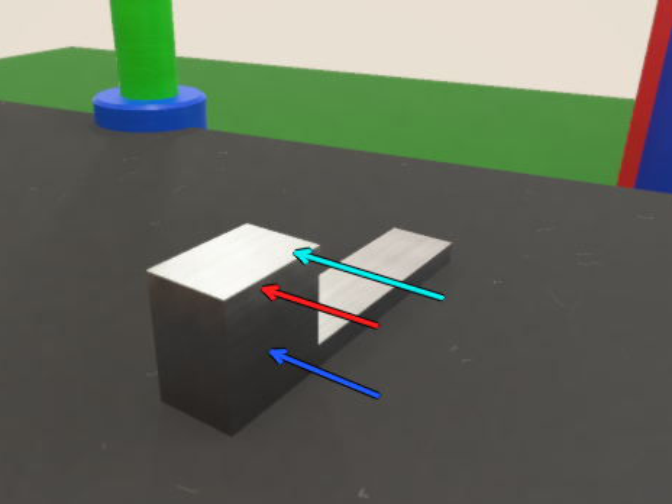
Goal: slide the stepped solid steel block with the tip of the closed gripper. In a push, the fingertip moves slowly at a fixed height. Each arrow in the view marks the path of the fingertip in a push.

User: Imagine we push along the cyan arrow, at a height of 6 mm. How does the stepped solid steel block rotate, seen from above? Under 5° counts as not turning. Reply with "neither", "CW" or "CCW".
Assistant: CCW
